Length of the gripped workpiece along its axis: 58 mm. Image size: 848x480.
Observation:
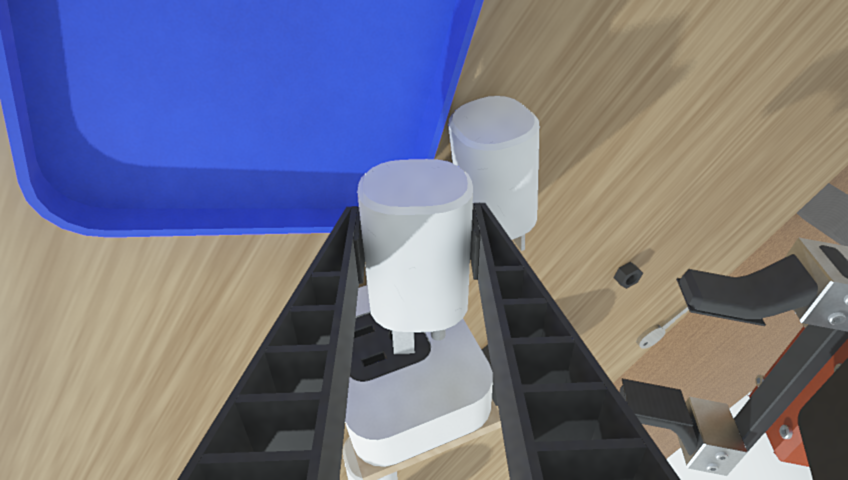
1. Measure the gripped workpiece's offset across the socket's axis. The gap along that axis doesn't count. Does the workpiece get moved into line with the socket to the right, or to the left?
left
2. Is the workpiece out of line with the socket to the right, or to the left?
right
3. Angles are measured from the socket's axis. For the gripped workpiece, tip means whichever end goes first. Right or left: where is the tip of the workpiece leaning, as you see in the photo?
left
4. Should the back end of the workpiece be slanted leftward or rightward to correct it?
It should be slanted leftward.
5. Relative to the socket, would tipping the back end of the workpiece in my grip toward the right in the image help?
No
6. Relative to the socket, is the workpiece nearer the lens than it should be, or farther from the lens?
Nearer
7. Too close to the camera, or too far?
Too close.
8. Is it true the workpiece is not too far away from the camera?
Yes
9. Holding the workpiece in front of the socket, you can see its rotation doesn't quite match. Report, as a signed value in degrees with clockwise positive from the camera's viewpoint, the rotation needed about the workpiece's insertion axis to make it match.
-20 degrees
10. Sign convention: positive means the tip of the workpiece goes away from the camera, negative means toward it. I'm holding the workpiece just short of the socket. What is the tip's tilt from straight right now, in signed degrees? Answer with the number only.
-6
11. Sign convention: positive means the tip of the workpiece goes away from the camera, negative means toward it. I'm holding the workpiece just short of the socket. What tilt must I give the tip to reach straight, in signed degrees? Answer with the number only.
6
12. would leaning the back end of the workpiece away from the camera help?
no
